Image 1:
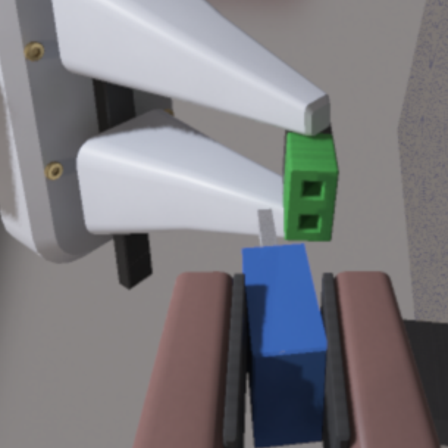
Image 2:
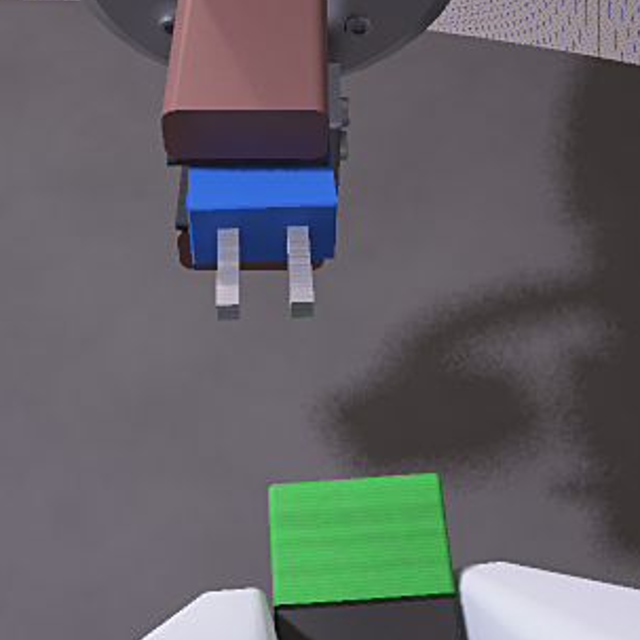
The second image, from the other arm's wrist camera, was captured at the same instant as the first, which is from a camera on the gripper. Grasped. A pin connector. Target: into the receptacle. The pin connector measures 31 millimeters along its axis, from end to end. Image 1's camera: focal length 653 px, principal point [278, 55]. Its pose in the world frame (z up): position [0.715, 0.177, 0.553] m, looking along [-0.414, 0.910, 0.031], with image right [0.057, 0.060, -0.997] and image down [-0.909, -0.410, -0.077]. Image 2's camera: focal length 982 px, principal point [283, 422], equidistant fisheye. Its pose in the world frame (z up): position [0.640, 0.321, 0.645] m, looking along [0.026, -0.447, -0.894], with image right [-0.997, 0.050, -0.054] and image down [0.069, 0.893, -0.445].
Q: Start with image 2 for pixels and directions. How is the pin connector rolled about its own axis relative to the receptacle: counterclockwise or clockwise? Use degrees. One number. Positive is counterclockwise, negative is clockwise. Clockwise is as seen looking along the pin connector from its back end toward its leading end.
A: 3
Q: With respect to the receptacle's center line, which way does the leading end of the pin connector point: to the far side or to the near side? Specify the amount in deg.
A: near side, 6 deg
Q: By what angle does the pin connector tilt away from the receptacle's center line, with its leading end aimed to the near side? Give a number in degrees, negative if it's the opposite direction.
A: 6
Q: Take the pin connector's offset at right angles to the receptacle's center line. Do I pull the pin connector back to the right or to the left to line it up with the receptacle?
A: right
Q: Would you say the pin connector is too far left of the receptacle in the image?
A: Yes
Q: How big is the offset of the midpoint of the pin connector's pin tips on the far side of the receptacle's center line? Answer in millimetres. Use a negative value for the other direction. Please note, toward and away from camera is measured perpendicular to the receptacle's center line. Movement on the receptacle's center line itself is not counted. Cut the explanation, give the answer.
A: -9.5
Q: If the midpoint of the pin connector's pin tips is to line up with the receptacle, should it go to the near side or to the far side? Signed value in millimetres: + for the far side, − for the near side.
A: 9.5
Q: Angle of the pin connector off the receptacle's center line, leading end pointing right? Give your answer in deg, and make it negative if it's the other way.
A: 0
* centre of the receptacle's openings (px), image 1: [311, 207]
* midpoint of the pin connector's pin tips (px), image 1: [264, 234]
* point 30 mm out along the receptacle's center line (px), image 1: [322, 328]
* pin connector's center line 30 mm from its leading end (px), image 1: [288, 395]
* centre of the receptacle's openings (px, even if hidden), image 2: [354, 497]
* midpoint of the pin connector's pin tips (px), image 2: [265, 311]
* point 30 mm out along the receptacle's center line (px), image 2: [333, 277]
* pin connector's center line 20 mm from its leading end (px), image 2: [261, 192]
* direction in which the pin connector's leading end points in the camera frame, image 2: [0.04, 0.80, -0.60]
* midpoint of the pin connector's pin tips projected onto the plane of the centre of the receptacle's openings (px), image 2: [272, 460]
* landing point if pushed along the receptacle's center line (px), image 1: [265, 170]
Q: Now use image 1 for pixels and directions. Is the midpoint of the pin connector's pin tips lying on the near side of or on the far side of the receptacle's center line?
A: near side
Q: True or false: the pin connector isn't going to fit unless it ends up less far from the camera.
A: False
